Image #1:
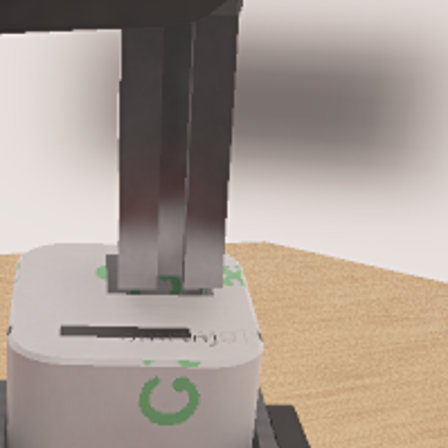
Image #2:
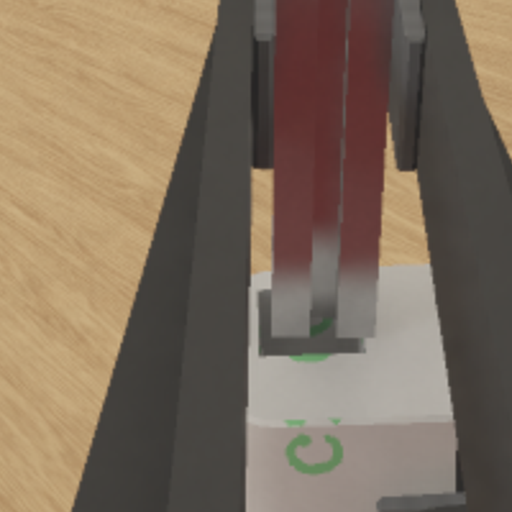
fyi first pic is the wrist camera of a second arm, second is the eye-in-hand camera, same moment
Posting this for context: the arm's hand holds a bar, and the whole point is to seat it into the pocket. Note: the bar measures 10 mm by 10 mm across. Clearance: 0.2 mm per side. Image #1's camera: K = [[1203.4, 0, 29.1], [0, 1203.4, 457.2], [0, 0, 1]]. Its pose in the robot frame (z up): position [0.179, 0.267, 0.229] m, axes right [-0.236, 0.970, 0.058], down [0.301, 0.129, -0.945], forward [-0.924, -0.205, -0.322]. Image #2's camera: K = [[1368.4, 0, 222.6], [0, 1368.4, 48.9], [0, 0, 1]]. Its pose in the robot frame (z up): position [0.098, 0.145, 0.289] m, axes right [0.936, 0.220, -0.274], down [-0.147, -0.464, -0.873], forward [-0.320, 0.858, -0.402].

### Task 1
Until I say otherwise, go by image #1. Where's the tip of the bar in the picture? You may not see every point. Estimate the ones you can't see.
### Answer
(168, 266)
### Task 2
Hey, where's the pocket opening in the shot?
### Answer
(157, 274)
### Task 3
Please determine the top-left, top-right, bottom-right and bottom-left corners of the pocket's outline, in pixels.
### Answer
(105, 254), (205, 256), (214, 296), (107, 293)
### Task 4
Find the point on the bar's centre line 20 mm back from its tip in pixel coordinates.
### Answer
(174, 64)
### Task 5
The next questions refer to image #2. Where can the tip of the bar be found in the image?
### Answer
(321, 303)
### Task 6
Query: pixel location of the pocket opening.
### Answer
(309, 320)
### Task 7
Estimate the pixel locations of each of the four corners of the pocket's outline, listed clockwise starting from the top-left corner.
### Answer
(257, 290), (358, 286), (365, 352), (258, 356)
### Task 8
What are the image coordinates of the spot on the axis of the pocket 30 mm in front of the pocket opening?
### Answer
(298, 55)
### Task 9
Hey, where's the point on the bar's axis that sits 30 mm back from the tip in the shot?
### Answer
(329, 42)
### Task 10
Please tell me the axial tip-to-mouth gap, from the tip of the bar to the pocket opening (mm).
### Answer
1.4 mm
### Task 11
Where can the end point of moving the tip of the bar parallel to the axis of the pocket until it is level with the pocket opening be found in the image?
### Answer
(321, 314)
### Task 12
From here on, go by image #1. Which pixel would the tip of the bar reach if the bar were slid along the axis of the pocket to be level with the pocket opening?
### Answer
(167, 279)
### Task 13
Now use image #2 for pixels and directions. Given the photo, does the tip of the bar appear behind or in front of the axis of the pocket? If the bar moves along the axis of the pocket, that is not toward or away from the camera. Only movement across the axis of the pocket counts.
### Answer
Behind
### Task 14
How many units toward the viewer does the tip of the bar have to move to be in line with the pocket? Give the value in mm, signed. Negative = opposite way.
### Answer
+0.9
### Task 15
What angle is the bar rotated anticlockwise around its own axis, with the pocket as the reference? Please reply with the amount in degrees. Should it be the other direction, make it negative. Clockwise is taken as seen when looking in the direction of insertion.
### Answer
-0.7
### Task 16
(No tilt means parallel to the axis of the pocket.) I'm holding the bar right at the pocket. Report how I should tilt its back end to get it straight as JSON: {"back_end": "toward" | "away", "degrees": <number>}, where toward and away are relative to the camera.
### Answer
{"back_end": "away", "degrees": 2.1}
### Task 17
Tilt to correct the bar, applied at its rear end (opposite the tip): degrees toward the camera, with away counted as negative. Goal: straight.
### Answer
-2.1°
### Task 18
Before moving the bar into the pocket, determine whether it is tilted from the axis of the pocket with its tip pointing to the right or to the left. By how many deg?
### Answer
Left, 3.1°
